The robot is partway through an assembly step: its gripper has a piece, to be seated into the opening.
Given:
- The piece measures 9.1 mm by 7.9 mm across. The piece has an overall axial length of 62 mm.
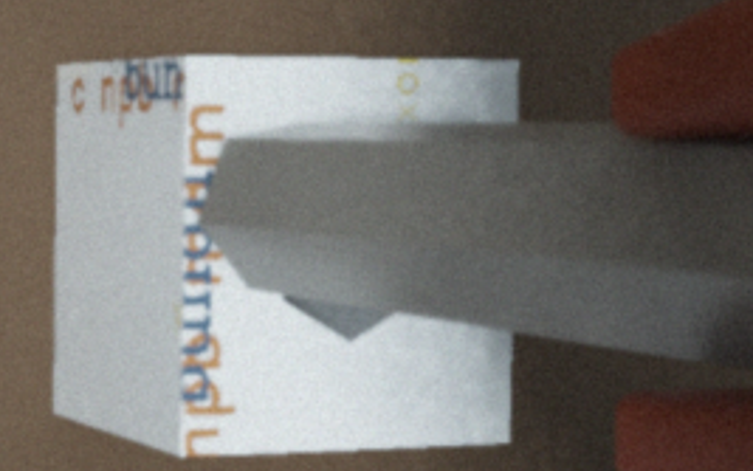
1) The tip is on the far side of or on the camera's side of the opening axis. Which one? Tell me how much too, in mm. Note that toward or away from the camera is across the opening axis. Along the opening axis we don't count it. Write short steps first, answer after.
Tip at (272, 205), opening at (352, 255)
Gap along the axis ≈ 1.4 mm
Pushed straight in, it lands at (259, 204)
Its miss has a component of 97.9 px towards the camera
Scale that way ≈ 17.19 px/mm
Offset = 97.9 / 17.19 = 5.7 mm
Answer: 5.7 mm to the camera's side
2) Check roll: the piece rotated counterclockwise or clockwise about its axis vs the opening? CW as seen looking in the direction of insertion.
clockwise
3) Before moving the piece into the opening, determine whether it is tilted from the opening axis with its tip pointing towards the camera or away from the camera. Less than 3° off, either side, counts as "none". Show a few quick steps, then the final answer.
Tip at (272, 205)
30 mm back along its center line: (653, 234)
If it were straight, that would be at (653, 234)
The difference has a component of 0.0 px towards the camera
At about 22.62 px/mm, that's 0.0 / 22.62 = 0.0 mm
Its tail end leans asin(0.0 / 30) = 0° that way
Answer: none
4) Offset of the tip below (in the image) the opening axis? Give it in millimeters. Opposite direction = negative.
-2.2
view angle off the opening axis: 30°
